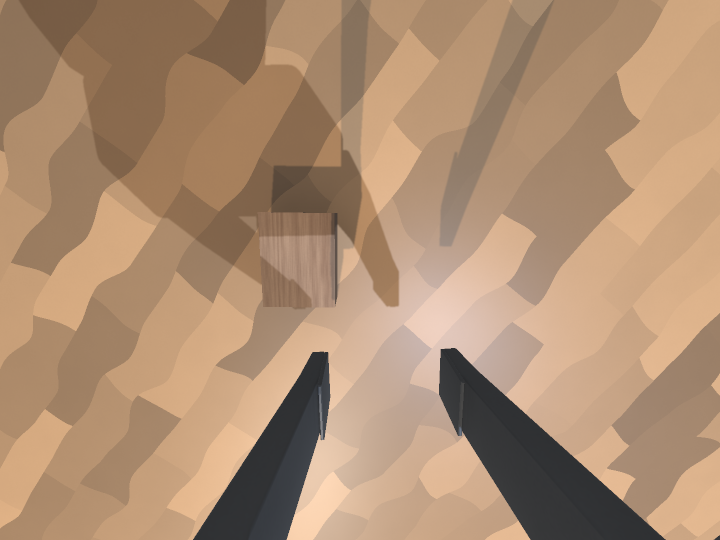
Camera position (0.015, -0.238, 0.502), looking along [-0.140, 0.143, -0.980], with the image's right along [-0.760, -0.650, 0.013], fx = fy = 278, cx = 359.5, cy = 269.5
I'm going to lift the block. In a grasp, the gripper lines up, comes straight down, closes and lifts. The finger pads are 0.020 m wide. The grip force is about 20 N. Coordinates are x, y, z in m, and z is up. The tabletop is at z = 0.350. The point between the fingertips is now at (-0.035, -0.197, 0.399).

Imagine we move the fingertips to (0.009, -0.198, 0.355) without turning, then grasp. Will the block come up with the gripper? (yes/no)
no

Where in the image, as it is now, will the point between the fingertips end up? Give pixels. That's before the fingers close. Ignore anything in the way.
(317, 278)

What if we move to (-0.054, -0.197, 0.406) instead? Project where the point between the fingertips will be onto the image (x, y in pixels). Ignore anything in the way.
(422, 410)

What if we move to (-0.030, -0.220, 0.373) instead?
(402, 303)

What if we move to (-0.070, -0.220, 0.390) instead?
(475, 372)
